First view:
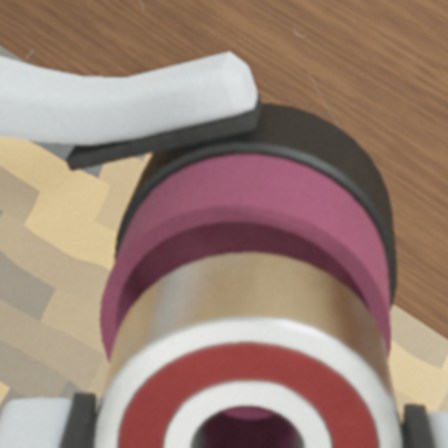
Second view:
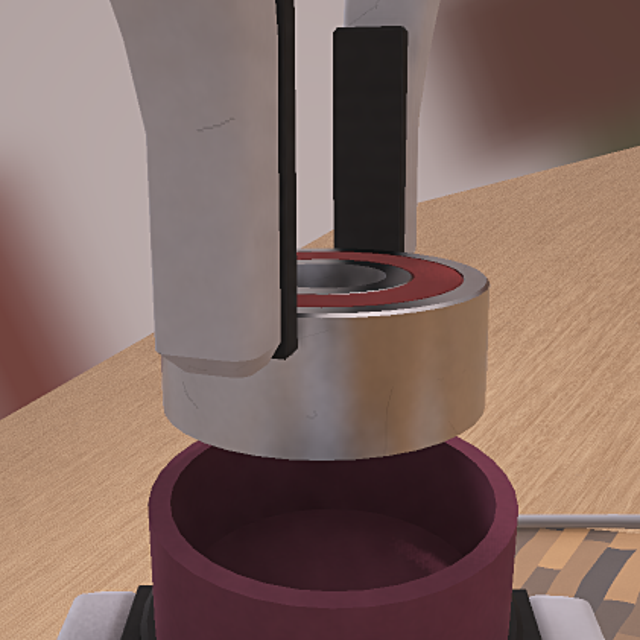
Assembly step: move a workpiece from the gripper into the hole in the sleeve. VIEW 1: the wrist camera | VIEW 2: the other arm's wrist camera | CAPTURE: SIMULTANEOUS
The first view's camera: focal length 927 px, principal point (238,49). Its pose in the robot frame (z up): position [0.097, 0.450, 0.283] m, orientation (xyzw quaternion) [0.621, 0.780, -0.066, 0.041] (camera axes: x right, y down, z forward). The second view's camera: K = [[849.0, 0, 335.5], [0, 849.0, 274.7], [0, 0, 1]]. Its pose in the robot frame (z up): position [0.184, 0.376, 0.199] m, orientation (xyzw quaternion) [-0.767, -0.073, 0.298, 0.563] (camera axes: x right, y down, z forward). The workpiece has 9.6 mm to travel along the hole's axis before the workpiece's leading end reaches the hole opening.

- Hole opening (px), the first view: (243,335)
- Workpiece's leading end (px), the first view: (249,375)
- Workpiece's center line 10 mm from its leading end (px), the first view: (248,434)
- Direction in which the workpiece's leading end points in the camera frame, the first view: [0.03, -0.31, 0.95]
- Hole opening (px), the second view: (333,488)
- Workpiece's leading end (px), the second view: (324,395)
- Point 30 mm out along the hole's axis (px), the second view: (336,207)
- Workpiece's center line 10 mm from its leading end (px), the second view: (324,301)
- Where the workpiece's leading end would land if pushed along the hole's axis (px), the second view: (324,477)
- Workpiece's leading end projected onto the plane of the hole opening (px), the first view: (257,325)

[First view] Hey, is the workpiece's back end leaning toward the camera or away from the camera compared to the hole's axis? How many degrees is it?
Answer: Toward, 3°

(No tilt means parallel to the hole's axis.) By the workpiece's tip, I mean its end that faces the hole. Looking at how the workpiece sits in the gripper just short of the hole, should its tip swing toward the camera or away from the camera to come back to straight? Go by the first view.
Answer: Its tip should swing 3° toward the camera.

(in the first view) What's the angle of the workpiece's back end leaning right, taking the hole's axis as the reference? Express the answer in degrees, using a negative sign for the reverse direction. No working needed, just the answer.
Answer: +4

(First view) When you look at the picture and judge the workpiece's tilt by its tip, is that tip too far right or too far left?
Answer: The tip is too far left.

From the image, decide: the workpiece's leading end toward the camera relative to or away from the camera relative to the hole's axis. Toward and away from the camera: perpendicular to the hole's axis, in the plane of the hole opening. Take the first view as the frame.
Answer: Toward
